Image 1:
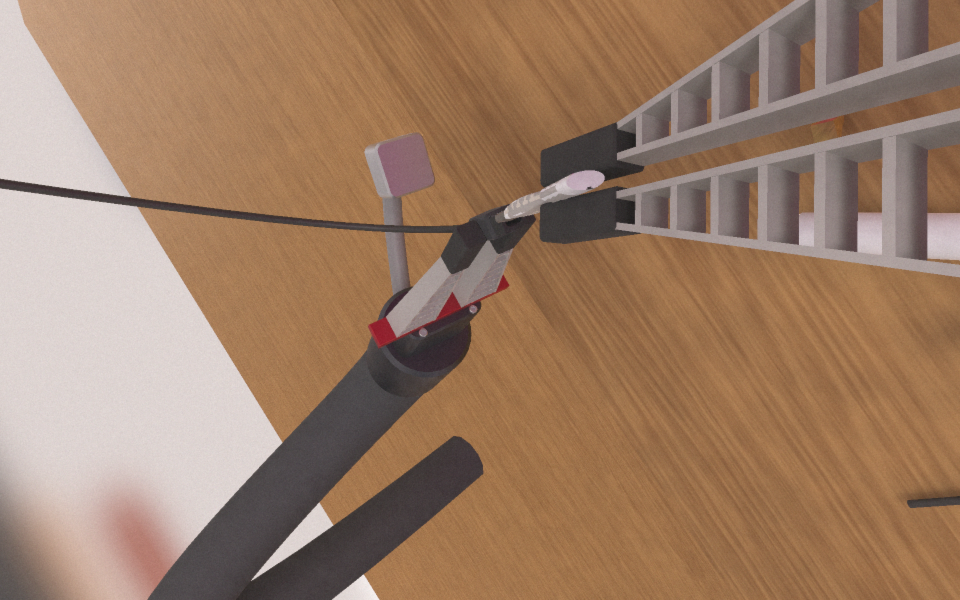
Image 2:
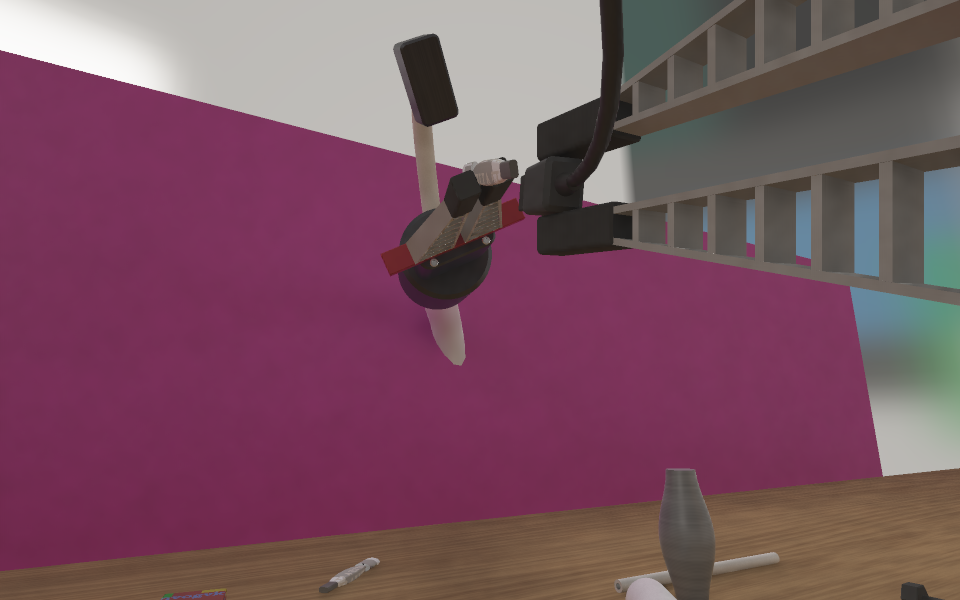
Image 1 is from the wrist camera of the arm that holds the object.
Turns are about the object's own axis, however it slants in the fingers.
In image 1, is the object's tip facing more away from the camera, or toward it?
Away
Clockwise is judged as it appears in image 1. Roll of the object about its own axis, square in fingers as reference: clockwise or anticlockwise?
Anticlockwise
